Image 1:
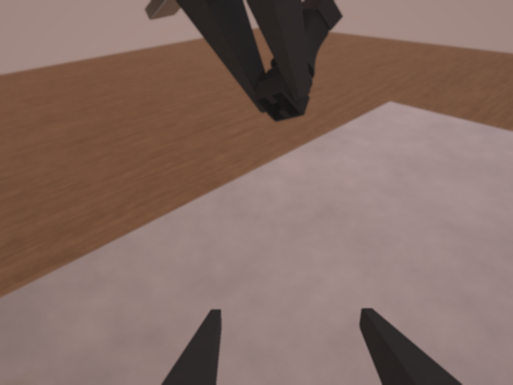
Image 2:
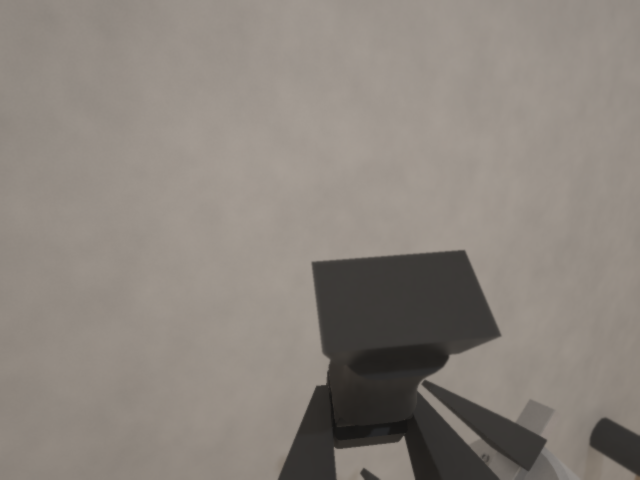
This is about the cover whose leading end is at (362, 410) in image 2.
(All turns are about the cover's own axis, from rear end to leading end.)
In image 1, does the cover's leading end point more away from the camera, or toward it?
Toward
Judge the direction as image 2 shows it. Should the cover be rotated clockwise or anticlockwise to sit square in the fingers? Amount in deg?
Clockwise, 5°
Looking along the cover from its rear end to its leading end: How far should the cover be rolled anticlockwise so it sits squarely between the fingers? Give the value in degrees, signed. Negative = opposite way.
-5
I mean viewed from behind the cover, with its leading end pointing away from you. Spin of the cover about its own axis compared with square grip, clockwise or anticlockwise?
Anticlockwise
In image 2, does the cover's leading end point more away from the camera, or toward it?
Away
